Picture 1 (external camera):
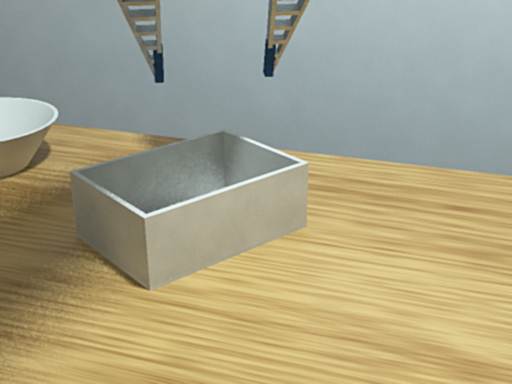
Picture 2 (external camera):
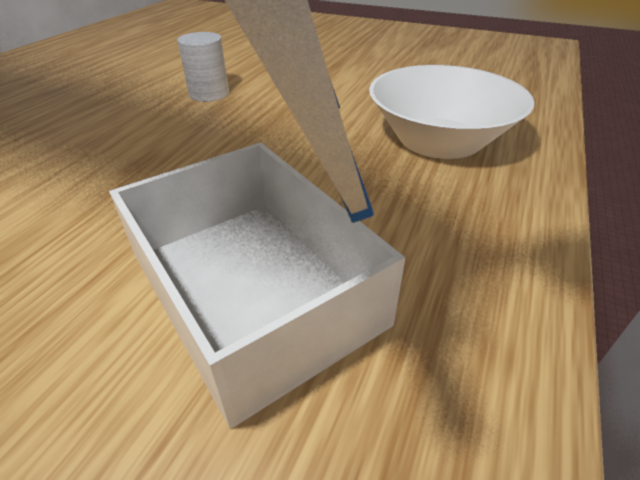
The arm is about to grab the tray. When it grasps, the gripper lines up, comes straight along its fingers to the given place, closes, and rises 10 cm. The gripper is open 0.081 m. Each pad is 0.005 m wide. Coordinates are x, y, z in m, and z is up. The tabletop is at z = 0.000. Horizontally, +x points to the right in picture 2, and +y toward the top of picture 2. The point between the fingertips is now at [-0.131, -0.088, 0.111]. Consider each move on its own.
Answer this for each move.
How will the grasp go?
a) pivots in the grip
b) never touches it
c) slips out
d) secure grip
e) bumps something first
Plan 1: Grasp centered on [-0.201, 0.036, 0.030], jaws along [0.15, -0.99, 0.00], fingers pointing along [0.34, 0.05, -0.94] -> d
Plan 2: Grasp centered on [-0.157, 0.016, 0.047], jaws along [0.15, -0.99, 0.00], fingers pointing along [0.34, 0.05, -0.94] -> e
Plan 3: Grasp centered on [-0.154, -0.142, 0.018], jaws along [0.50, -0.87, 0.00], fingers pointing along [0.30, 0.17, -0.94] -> d
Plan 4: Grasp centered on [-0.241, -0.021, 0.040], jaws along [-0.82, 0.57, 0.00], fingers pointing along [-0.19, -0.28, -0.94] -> d
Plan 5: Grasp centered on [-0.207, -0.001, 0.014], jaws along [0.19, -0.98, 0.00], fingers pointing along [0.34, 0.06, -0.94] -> d
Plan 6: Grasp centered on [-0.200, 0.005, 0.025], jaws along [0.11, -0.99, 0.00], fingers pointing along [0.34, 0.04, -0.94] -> d
